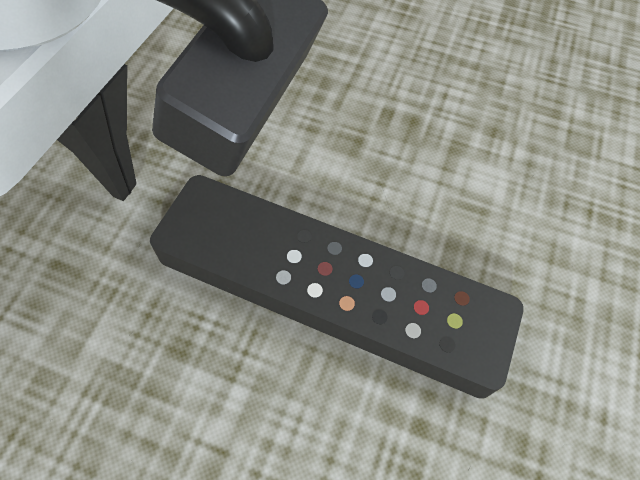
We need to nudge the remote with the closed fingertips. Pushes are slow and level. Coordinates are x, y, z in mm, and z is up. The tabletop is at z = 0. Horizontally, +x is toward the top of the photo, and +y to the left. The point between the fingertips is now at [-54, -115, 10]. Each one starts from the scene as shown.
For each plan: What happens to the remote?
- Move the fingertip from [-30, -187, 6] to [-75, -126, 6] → It slides, and turns counterclockwise by about 15° (seen from above).
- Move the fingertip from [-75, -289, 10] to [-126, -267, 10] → It slides, and turns clockwise by about 20° (seen from above).
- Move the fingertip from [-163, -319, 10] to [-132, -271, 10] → It slides along with almost no turn.
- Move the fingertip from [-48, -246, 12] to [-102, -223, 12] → It slides along with almost no turn.
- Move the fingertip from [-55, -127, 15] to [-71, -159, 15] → It slides along with almost no turn.
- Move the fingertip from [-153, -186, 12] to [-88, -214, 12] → It slides, and turns clockwise by about 20° (seen from above).
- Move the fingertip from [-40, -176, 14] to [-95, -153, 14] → It slides, and turns counterclockwise by about 25° (seen from above).
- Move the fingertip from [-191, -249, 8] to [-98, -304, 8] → It slides, and turns counterclockwise by about 35° (seen from above).
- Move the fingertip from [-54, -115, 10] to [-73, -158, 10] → It slides along with almost no turn.
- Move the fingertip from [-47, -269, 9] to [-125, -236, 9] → It slides, and turns clockwise by about 25° (seen from above).
